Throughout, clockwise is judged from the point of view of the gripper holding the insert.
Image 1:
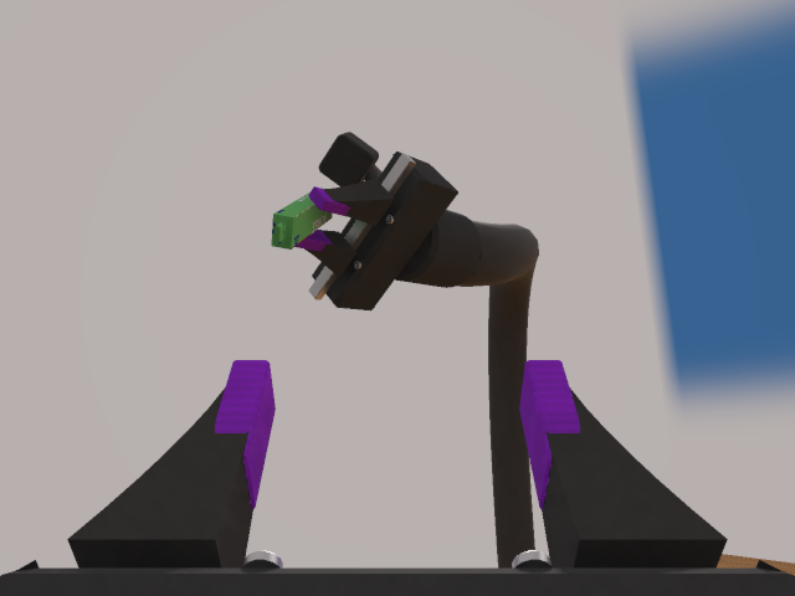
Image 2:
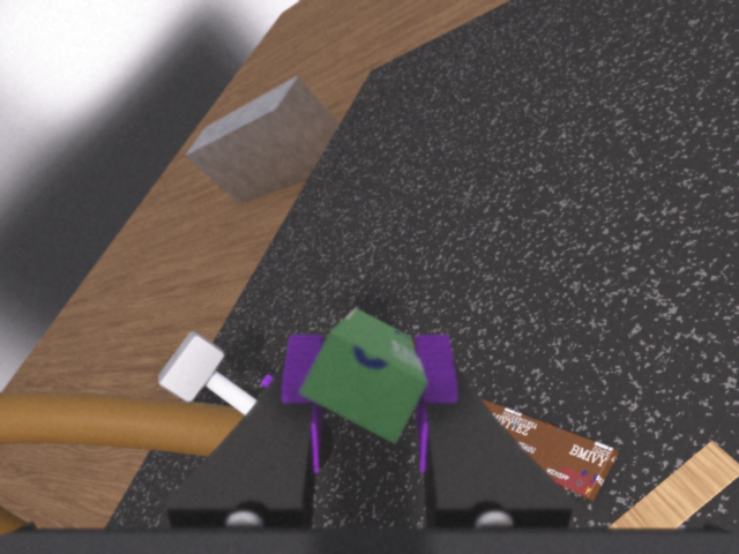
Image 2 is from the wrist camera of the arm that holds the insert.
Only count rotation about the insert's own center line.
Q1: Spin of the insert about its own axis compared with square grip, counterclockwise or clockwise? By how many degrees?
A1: clockwise, 27°
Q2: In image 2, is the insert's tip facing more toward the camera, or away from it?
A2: away
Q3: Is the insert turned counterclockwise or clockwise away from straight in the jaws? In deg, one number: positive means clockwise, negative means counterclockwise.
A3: +27
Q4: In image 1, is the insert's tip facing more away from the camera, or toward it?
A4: toward
